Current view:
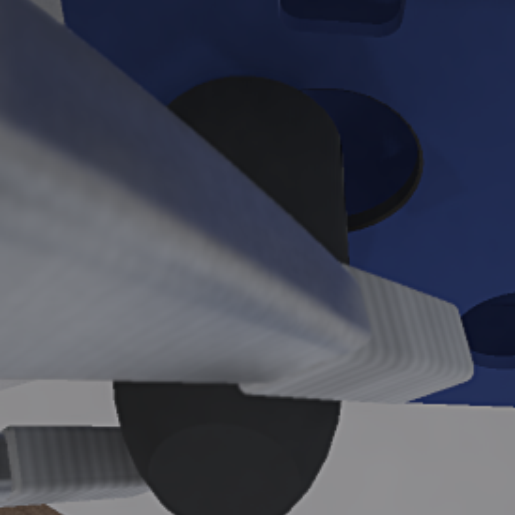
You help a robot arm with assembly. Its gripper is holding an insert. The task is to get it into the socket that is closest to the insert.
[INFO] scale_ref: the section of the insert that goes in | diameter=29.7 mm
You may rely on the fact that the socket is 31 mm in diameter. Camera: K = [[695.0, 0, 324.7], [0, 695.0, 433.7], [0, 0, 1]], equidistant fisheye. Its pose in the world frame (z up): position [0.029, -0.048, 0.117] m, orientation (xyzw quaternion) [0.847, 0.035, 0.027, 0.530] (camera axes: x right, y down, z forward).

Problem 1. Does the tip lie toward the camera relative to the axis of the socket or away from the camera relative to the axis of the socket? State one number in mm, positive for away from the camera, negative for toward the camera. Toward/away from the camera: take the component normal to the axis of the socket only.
-4.0

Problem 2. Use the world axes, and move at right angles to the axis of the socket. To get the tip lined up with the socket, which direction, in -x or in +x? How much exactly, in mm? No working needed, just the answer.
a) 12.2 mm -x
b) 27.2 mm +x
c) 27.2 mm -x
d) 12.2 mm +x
d

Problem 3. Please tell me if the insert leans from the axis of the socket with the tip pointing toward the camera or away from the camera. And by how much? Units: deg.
away, 1°

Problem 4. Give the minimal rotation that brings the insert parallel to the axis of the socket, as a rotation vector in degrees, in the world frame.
[1, -1, 0]

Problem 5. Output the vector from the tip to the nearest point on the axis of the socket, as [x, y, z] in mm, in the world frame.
[12.2, -3.9, 0.0]

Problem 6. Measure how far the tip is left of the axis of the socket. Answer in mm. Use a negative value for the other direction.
+12.2

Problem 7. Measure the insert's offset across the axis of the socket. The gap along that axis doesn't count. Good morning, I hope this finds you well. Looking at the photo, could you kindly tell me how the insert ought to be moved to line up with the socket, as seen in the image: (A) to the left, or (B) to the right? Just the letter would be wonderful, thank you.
B

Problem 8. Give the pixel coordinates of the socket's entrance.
(322, 168)

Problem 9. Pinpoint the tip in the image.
(244, 150)

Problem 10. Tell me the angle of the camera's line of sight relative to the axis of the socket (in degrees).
42°

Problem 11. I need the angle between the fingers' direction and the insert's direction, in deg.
69°

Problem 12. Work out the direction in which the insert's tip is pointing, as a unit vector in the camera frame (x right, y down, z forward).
[-0.03, -0.89, 0.45]

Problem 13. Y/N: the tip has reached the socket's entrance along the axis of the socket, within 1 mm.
yes

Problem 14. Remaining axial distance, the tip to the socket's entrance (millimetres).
0.8 mm

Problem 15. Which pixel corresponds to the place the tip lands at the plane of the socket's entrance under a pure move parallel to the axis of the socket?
(245, 146)

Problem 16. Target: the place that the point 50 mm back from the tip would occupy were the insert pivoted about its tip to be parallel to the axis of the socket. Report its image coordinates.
(220, 447)
